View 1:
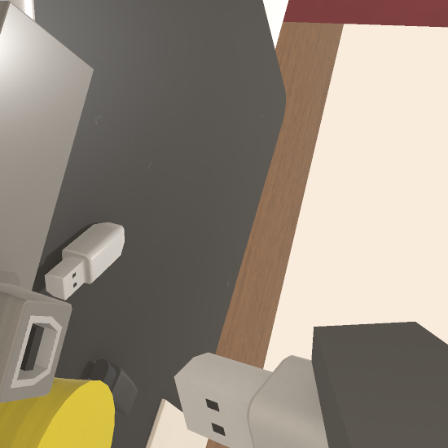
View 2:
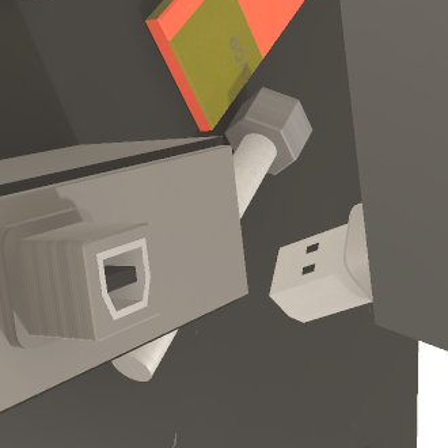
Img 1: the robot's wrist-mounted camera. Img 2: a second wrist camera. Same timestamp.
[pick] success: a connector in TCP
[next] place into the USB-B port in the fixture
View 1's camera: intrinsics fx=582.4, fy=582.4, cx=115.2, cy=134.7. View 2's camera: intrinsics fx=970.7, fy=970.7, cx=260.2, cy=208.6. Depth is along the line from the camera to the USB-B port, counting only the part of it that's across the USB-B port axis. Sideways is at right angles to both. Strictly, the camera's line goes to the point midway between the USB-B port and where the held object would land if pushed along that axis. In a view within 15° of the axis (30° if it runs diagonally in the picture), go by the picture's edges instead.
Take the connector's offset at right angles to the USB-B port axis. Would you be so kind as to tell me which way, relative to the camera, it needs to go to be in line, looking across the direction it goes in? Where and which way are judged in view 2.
Toward the camera
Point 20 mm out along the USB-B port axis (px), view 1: (156, 397)
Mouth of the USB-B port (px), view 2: (126, 279)
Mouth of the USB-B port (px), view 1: (38, 350)
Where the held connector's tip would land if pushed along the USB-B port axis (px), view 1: (48, 331)
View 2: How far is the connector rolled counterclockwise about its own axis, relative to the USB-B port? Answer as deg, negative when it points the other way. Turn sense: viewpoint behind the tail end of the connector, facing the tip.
36.6
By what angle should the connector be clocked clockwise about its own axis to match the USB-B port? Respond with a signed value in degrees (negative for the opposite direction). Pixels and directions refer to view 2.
36.6
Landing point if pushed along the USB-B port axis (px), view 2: (140, 283)
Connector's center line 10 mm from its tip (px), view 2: (356, 267)
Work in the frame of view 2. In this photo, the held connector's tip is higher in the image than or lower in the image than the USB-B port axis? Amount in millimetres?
Lower, 0.5 mm
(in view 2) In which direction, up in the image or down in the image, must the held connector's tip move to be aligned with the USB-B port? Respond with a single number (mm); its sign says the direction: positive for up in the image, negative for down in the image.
0.5
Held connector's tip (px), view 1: (195, 385)
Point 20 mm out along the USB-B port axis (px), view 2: (246, 284)
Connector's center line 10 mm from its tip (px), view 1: (261, 409)
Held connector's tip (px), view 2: (289, 289)
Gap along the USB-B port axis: 24.5 mm
